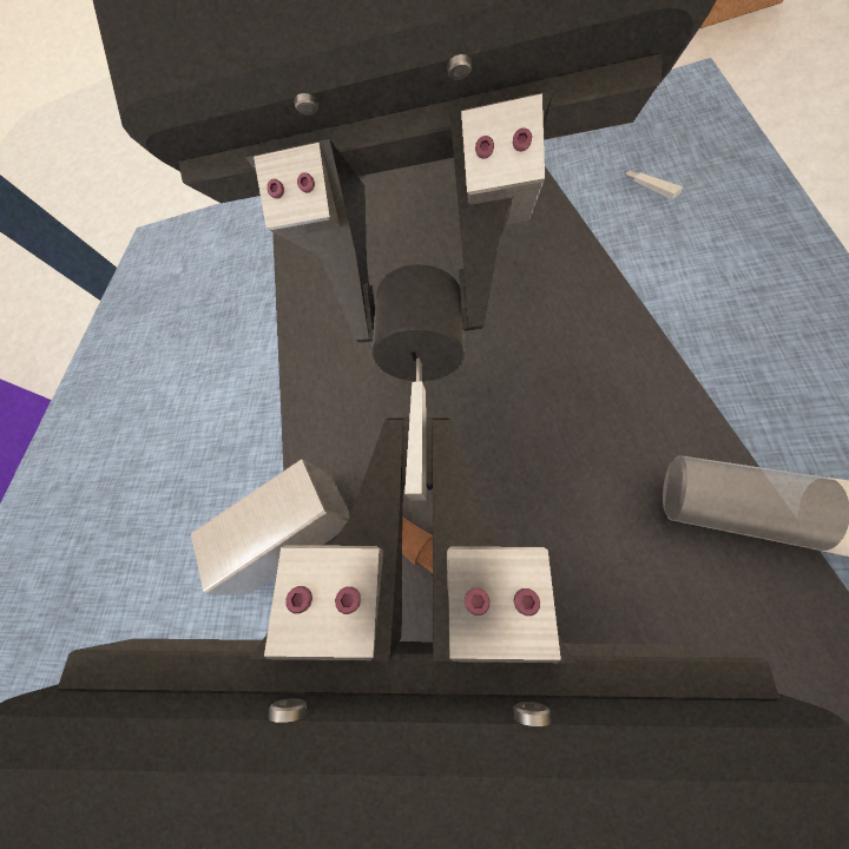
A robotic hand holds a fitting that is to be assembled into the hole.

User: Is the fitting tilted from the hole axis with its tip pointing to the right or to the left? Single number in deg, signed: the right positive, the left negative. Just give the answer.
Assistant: 0.0
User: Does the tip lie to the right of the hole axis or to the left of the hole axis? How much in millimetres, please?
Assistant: Right, 1 mm
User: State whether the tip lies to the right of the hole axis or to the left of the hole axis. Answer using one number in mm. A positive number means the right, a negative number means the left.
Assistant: 1
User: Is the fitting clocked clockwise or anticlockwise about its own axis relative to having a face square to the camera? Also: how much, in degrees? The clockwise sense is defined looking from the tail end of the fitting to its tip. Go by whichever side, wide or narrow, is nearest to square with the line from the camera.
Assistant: Can't tell exactly from this view: somewhere between 3.0 degrees clockwise and 33.0 degrees anticlockwise. I'd look again from closer, or from another side.
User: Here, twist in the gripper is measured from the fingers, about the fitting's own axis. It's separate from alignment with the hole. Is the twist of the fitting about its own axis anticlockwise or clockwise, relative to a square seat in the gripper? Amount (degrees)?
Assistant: Hard to tell from this view: somewhere between 8.0 degrees clockwise and 27.0 degrees anticlockwise. A closer look or another angle would help.
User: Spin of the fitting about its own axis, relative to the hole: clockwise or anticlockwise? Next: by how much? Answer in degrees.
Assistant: Unclear from this view: probably between 7.0 degrees clockwise and 29.0 degrees anticlockwise. I'd look again from closer, or from another side.
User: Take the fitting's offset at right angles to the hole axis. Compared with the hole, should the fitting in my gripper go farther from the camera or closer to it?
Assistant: It should go farther from the camera.
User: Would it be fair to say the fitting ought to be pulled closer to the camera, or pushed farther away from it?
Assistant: pushed
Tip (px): [419, 362]
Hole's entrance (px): [414, 356]
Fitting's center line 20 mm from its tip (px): [418, 434]
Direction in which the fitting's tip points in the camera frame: [0.01, -0.91, 0.41]
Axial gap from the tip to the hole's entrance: 5 mm
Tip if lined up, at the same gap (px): [413, 372]
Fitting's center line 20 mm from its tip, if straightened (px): [418, 434]
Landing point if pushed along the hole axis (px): [419, 345]
